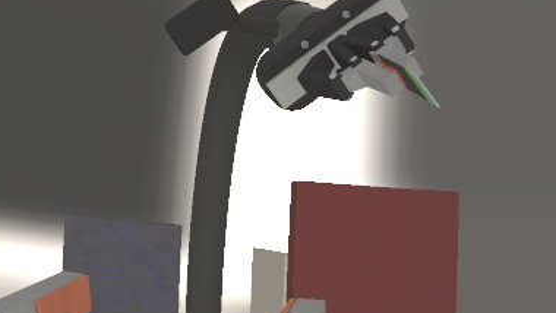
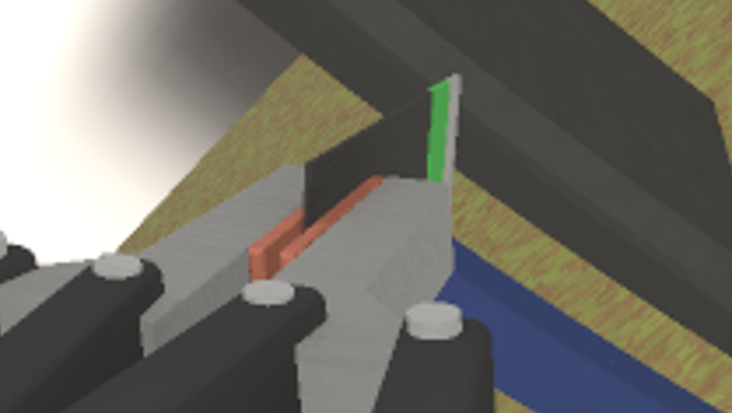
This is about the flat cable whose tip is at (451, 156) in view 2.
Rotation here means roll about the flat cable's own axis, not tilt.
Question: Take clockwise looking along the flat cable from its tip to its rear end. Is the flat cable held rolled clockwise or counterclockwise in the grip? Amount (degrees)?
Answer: counterclockwise, 6°
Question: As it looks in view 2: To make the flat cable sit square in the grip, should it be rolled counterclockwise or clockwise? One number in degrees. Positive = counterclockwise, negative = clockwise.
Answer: 6
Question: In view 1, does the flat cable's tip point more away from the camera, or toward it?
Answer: toward
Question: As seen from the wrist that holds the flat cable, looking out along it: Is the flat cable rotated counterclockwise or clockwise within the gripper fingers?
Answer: clockwise
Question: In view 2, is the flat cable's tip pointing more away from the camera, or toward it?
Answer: away
